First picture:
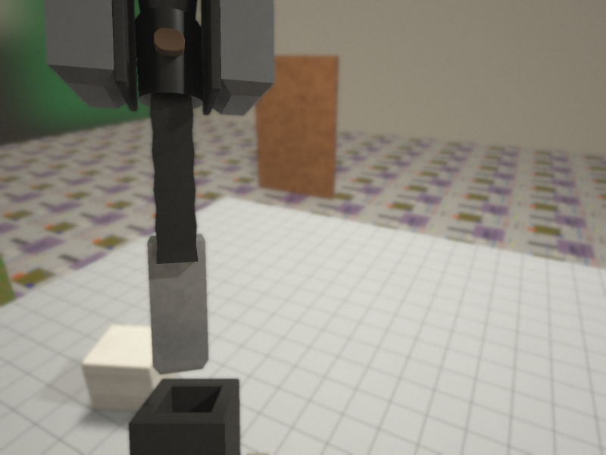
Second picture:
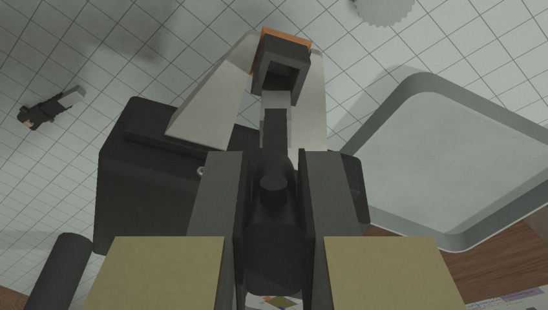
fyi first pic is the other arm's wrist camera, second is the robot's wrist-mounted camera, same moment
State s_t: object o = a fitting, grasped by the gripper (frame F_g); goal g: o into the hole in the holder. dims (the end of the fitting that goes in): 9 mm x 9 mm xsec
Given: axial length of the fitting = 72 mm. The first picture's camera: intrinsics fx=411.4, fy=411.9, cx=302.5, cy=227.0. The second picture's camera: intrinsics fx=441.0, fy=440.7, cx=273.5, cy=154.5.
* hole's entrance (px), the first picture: (189, 397)
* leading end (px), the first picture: (181, 363)
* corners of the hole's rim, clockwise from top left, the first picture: (171, 384), (221, 384), (210, 411), (153, 411)
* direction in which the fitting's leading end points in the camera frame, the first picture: [0.00, 0.99, 0.12]
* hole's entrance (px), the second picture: (280, 79)
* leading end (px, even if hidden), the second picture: (276, 100)
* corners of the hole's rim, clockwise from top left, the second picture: (270, 60), (299, 69), (289, 96), (261, 88)
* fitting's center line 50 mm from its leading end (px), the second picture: (274, 191)
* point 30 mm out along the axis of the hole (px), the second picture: (281, 117)
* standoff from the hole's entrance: 9 mm
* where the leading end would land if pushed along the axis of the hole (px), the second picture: (276, 90)
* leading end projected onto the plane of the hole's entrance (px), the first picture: (182, 409)
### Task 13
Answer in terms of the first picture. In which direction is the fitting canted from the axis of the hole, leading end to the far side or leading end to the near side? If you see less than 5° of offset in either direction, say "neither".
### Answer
neither
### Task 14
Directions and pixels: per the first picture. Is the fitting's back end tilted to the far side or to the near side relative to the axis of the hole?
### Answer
near side
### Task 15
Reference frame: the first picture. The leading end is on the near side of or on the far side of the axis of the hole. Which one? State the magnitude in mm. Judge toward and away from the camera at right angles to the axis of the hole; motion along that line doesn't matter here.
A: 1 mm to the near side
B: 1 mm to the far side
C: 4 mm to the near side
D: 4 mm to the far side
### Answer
C
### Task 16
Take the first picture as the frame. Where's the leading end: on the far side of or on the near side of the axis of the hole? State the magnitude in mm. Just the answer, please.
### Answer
near side, 4 mm
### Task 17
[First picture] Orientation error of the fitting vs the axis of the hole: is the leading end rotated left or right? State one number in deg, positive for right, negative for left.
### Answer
0
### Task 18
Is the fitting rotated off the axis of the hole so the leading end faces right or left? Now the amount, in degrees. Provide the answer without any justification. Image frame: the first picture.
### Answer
0°
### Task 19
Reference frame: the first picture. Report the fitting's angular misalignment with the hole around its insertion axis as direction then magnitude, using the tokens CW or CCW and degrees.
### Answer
CCW 17
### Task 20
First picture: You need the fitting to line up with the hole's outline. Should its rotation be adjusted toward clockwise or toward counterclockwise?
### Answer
It should be adjusted toward clockwise.
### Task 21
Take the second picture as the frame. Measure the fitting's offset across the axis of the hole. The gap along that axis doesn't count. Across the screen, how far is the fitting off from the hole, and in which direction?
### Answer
1 mm to the left
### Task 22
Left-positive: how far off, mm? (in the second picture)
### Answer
1 mm
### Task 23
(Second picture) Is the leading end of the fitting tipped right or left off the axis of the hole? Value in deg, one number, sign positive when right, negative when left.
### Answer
1
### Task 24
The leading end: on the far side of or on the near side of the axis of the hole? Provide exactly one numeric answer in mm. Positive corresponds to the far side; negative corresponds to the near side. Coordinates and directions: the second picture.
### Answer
4
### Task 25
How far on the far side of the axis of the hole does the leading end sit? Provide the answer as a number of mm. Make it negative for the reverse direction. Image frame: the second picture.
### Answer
4
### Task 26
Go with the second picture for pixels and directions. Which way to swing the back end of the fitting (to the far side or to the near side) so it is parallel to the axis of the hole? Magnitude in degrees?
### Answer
near side, 2°
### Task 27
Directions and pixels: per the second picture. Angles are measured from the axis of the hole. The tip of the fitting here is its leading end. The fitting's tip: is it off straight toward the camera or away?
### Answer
Toward, by 2°.
